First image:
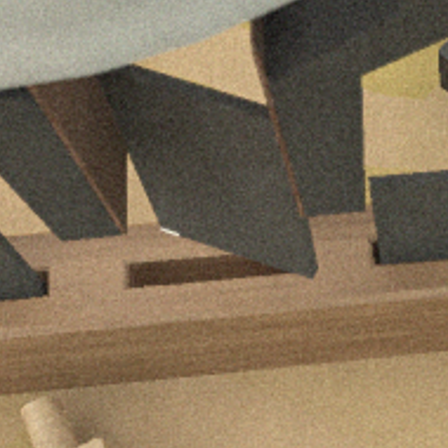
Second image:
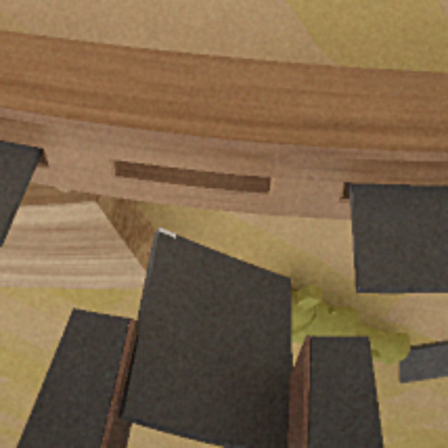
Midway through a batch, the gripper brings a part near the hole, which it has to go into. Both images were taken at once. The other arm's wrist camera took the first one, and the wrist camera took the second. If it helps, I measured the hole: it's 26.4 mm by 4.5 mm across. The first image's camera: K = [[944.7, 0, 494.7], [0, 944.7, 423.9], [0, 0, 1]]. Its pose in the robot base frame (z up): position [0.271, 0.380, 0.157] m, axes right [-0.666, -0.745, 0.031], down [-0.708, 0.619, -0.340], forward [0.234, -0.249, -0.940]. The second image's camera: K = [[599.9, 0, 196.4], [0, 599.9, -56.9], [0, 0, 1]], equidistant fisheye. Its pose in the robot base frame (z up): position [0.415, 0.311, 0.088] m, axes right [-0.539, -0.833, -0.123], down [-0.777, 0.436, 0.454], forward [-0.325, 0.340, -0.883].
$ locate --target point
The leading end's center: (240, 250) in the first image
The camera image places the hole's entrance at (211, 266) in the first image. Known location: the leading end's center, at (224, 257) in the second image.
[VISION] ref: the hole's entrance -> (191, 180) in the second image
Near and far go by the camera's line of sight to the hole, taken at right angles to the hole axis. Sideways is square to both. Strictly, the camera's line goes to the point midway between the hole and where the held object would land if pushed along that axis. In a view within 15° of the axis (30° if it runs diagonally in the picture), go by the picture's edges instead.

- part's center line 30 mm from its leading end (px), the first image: (190, 99)
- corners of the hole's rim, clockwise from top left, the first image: (127, 261), (294, 246), (295, 271), (127, 286)
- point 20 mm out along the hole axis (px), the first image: (175, 195)
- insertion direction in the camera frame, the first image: [-0.03, 0.34, 0.94]
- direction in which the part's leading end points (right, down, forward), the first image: [-0.05, 0.43, 0.90]
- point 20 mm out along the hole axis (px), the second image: (173, 280)
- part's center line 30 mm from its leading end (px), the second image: (209, 428)
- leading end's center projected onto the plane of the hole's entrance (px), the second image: (230, 201)
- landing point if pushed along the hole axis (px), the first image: (256, 288)

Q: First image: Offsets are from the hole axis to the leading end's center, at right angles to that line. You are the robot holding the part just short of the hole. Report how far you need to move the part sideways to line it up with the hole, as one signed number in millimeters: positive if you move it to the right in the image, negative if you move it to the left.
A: -5 mm

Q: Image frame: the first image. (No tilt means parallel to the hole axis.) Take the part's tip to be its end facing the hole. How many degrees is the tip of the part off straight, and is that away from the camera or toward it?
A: 4.3°, toward the camera

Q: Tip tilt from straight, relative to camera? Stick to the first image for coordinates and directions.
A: 4.3° toward the camera.

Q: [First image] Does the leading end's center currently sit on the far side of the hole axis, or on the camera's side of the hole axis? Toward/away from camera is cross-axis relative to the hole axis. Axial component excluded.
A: camera's side

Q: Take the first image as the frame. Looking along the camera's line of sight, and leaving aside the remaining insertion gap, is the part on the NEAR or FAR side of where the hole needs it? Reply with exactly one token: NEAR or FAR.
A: NEAR

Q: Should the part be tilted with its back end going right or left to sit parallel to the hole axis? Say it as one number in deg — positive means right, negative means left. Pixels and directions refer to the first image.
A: -3.3

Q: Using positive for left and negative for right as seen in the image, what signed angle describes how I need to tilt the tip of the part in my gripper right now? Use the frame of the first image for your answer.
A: -3.3°

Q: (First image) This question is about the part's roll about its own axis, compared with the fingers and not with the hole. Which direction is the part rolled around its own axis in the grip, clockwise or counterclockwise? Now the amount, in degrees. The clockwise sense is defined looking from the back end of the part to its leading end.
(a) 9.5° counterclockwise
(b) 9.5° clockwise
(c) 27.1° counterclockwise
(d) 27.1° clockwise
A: d

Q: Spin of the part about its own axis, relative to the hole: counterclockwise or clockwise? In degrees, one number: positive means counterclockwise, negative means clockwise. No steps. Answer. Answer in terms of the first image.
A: -26.4

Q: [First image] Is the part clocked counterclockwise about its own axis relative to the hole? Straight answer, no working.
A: no

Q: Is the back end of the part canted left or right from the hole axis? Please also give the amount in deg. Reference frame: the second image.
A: right, 1.4°

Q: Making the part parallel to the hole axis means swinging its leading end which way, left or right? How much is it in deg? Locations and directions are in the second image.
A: right, 1.4°
